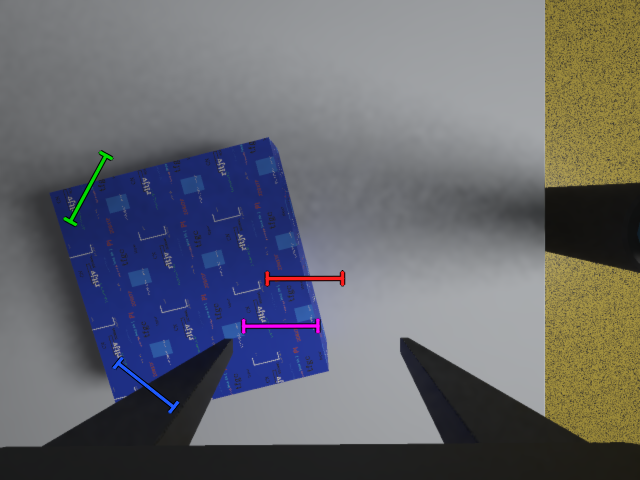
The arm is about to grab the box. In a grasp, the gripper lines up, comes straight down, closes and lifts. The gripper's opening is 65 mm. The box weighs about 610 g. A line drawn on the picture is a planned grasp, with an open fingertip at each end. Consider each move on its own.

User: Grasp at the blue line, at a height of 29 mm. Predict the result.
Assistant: It slips out as the fingers close.

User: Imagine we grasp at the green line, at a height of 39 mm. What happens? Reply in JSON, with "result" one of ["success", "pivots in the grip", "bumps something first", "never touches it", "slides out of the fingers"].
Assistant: {"result": "slides out of the fingers"}
